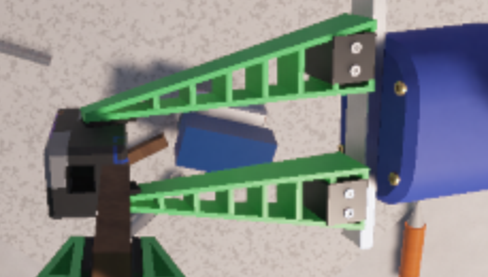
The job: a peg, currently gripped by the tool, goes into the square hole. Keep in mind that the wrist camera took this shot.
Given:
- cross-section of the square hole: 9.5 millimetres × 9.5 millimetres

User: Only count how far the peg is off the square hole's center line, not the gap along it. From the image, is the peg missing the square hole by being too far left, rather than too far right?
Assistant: No

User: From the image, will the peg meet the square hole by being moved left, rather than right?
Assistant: Yes

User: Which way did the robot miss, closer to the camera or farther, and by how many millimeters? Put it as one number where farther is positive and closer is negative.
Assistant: -7 mm

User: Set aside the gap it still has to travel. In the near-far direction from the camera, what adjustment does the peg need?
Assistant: Move it farther from the camera.

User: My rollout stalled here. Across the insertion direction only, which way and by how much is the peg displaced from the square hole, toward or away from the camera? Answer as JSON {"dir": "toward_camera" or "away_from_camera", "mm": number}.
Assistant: {"dir": "toward_camera", "mm": 7}
